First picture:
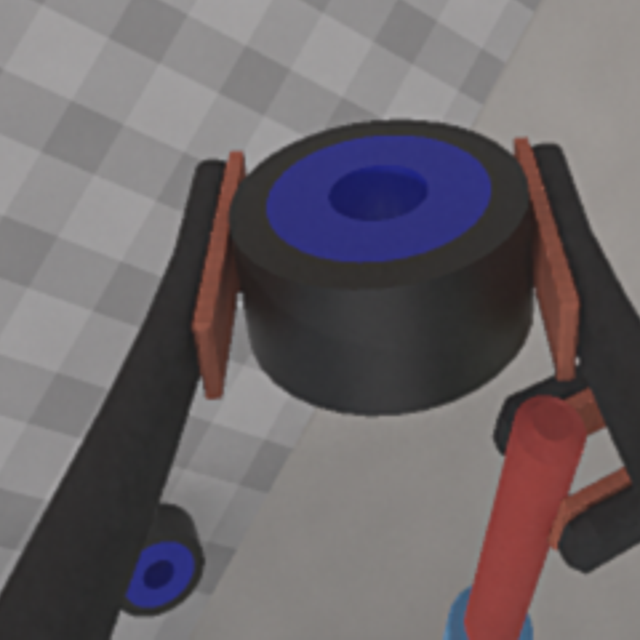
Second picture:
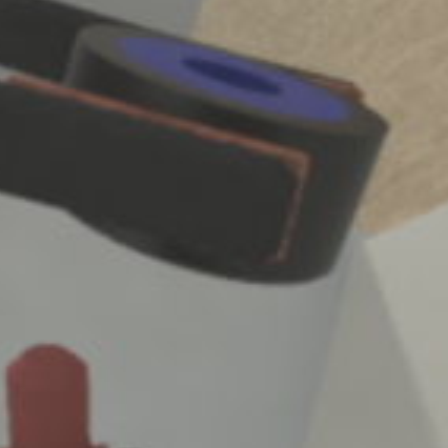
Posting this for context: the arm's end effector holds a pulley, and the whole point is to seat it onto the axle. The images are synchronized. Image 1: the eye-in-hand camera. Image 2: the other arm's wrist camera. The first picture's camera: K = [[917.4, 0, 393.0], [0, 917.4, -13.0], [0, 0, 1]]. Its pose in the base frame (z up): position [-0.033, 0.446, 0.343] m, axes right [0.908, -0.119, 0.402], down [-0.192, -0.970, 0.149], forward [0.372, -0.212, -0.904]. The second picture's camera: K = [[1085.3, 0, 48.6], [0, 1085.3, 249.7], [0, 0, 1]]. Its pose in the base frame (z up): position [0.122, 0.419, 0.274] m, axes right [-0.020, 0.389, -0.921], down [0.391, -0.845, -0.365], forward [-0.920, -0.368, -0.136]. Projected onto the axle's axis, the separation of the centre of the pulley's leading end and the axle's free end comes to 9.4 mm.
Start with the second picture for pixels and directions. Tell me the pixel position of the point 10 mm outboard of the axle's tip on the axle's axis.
[42, 270]

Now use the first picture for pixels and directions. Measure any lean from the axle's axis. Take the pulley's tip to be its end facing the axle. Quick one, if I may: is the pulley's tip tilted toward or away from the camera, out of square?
Toward

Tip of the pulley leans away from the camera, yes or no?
No

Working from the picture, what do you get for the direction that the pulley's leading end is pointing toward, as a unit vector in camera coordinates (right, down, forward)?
[0.09, 0.94, 0.34]

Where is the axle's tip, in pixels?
[552, 421]

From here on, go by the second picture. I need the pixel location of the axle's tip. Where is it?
[46, 354]

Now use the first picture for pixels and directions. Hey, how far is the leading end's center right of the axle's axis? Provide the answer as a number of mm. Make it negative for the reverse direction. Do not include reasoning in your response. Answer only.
-22.4

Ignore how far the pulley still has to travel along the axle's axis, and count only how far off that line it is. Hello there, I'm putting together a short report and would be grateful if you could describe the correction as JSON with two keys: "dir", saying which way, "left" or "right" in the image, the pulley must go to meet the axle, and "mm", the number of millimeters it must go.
{"dir": "right", "mm": 22.4}

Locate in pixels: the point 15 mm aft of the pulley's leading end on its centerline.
[380, 209]

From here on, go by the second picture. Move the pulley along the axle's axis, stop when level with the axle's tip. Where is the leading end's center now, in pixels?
[184, 290]

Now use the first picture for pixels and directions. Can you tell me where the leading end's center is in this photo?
[391, 310]

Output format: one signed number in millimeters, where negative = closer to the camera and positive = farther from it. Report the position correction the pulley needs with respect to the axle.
-3.3

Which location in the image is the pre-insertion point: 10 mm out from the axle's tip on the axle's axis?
[566, 375]

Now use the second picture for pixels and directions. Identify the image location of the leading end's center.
[185, 217]

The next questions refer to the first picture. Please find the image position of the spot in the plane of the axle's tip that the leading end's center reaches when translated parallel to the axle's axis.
[386, 353]

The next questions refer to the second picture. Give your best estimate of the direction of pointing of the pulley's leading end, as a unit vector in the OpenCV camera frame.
[-0.26, 0.90, 0.36]

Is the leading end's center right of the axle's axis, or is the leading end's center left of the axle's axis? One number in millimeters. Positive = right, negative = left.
15.9

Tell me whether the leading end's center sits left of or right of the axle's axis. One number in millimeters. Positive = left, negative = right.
-15.9
